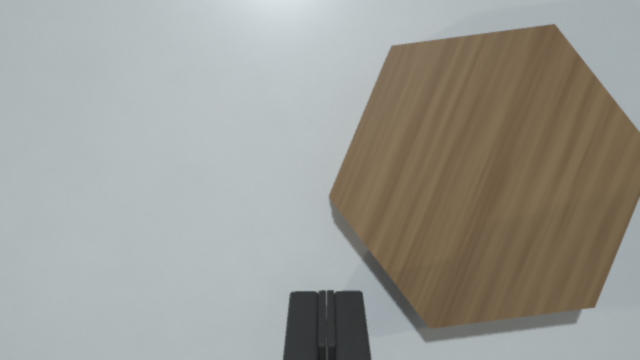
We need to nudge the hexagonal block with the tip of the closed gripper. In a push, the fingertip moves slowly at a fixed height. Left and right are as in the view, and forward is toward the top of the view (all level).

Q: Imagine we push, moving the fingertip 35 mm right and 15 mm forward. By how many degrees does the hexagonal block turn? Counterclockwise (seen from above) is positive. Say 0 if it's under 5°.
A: 17

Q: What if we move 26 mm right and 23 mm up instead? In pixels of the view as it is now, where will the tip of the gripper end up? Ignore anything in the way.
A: (437, 346)

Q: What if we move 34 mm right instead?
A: (445, 320)
